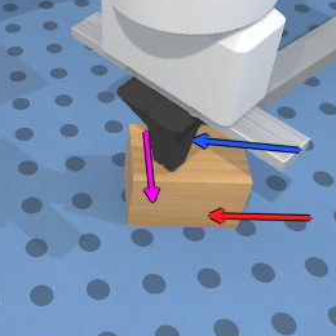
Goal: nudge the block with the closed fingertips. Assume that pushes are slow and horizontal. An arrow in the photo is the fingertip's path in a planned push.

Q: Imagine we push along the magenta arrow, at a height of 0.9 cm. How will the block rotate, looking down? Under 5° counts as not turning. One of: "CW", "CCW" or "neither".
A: CCW
